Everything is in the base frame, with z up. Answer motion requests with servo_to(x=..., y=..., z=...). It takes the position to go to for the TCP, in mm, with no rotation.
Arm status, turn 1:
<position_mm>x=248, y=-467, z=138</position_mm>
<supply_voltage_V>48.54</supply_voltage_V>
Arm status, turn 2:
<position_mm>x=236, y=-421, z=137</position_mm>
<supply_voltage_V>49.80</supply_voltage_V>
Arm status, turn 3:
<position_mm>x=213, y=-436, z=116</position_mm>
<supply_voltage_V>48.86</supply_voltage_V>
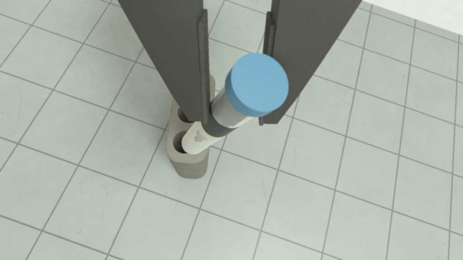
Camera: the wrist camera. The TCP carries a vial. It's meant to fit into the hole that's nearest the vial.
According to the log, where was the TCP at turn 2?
x=236, y=-421, z=137
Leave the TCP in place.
servo_to(x=213, y=-436, z=116)
